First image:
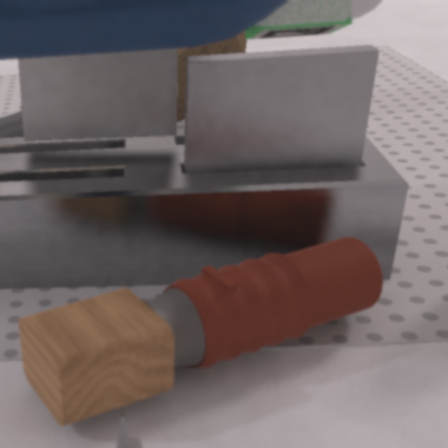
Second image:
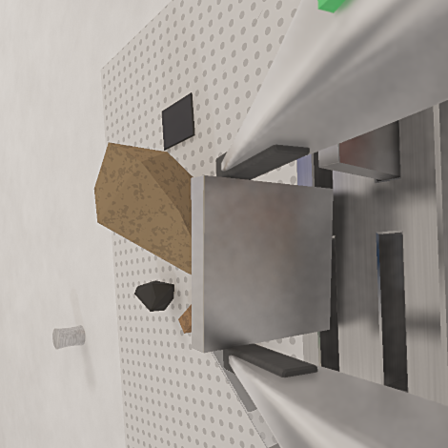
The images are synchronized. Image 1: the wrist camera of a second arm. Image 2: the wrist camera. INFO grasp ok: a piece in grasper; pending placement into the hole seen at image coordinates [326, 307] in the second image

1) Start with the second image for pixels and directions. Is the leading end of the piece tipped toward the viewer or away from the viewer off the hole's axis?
Toward
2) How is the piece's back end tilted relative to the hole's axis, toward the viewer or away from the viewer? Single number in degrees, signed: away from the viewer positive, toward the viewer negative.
5.9
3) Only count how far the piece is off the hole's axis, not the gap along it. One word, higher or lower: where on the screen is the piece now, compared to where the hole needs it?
higher
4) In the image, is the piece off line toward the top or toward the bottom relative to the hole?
Toward the top
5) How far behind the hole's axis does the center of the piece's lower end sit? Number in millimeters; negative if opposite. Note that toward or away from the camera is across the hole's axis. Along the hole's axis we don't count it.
-4
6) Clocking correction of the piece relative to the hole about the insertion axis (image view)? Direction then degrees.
CCW 4.6 deg
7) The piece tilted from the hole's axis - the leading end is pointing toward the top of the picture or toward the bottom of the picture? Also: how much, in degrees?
Down, 0.4 degrees
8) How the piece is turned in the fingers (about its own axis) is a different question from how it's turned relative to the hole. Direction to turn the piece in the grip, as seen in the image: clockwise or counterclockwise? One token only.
counterclockwise
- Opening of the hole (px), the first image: [47, 146]
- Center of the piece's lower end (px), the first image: [99, 136]
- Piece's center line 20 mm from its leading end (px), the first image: [97, 71]
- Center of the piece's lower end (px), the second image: [324, 259]
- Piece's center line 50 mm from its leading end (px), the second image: [202, 264]
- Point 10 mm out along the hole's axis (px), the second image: [309, 310]
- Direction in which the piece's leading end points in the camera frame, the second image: [0.80, -0.04, 0.59]
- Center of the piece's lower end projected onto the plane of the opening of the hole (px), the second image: [330, 259]
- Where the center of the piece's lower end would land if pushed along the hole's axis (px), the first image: [100, 146]
